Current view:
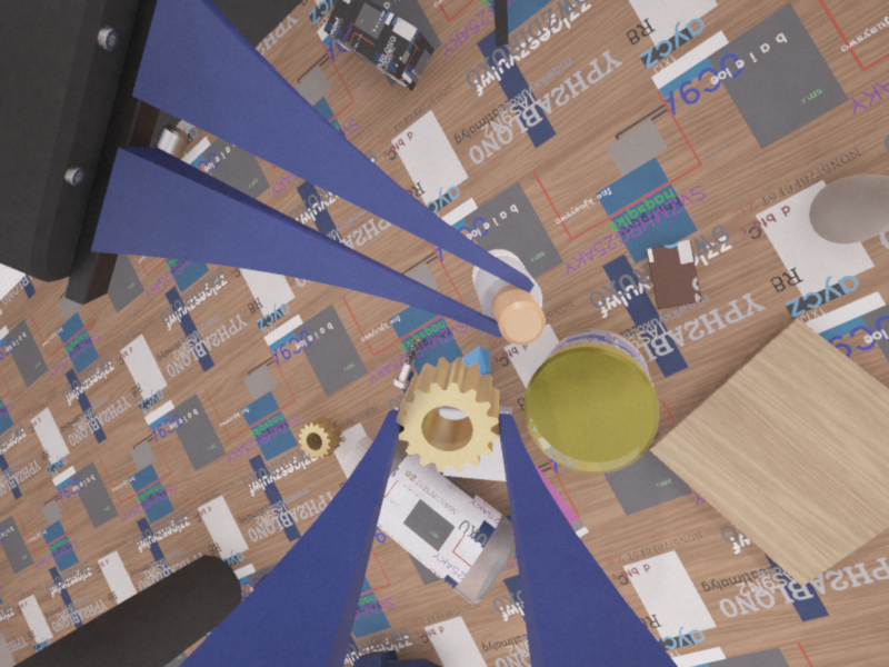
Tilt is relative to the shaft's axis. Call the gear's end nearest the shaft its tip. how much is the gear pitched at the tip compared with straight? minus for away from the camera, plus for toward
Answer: -3°
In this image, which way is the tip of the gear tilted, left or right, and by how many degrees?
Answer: Right, 7 degrees
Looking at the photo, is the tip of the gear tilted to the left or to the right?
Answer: To the right.
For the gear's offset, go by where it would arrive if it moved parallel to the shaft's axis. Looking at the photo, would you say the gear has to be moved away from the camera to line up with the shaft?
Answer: No
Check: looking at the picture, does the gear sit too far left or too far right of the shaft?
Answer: Too far left
